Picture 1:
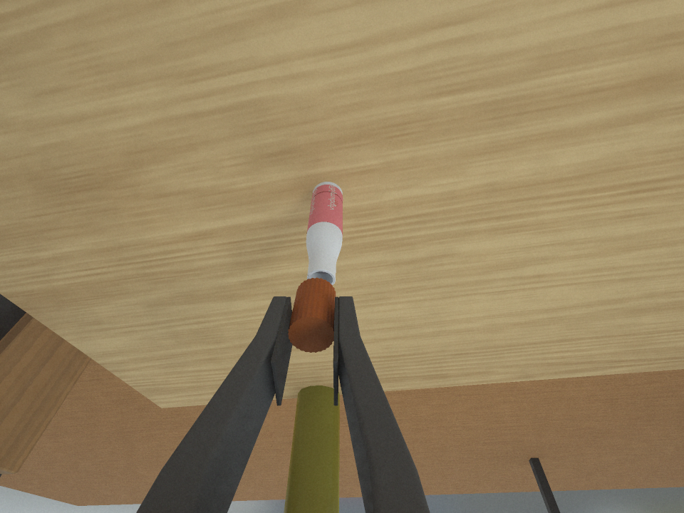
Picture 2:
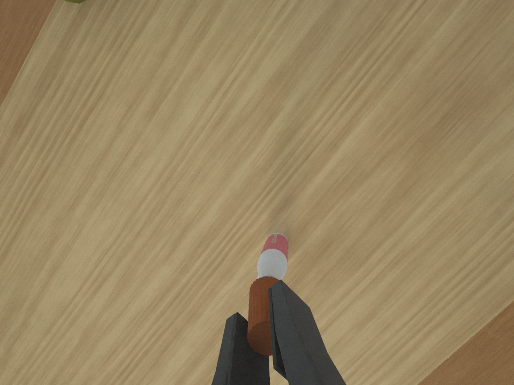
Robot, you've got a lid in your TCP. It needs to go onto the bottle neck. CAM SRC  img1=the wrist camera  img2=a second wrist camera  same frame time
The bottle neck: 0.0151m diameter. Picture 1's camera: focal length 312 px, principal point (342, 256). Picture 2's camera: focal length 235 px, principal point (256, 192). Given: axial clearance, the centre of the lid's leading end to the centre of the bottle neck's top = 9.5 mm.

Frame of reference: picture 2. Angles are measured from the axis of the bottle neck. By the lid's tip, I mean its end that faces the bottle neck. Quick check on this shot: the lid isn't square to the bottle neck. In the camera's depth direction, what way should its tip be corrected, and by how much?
Away from the camera, 9.2°

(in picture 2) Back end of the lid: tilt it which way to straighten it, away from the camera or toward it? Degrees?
Toward the camera, 9.2°

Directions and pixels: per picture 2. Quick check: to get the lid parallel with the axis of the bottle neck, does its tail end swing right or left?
Left

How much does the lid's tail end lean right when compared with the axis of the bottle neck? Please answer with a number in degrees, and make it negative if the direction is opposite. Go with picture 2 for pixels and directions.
+11.1

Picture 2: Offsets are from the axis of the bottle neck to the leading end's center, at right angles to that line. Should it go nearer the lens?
No

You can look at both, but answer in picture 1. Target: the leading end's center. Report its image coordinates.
(316, 294)

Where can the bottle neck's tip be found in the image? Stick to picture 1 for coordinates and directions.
(321, 279)

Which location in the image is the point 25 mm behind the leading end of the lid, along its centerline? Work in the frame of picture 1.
(312, 327)

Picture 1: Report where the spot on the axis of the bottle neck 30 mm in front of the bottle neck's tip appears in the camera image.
(317, 327)

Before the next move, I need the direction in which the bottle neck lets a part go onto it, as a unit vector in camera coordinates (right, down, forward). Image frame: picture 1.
[0.01, -0.68, 0.74]

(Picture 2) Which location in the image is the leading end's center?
(267, 291)

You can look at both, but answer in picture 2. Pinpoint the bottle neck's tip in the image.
(267, 286)

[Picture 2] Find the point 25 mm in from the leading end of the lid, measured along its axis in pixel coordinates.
(269, 329)

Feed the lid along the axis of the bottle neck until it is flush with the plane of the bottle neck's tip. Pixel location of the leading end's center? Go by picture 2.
(269, 283)

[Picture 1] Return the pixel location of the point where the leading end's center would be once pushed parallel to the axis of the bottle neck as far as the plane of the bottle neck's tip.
(317, 280)

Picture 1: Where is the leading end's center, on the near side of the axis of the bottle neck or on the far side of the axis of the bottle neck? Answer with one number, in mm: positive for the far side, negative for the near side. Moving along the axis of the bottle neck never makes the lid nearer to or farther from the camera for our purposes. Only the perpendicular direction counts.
+0.8
